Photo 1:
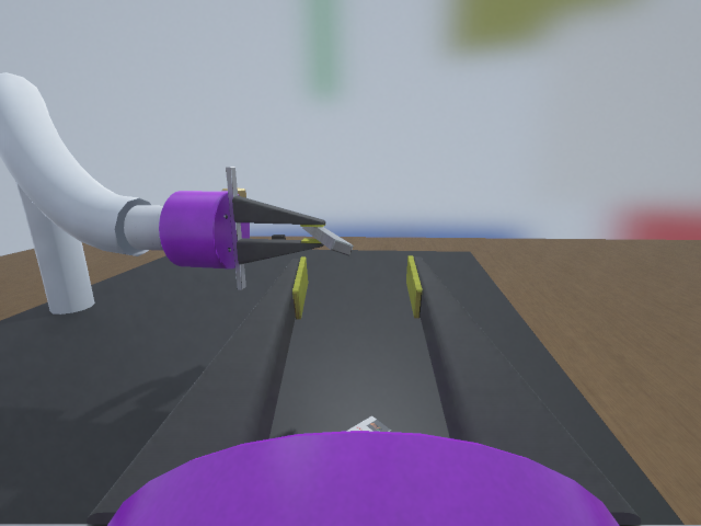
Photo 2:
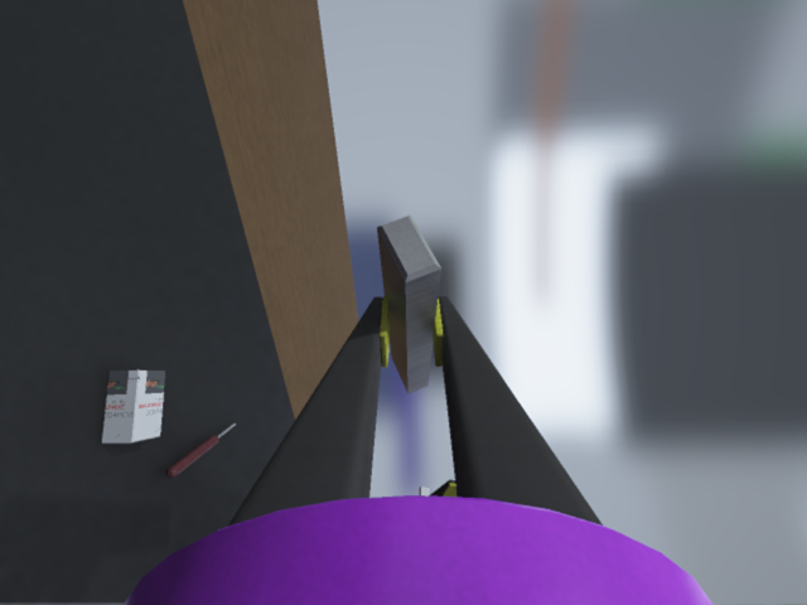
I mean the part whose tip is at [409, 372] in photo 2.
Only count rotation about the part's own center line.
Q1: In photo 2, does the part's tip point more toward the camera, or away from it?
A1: Away
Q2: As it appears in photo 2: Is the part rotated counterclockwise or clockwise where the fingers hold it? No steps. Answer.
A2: Counterclockwise
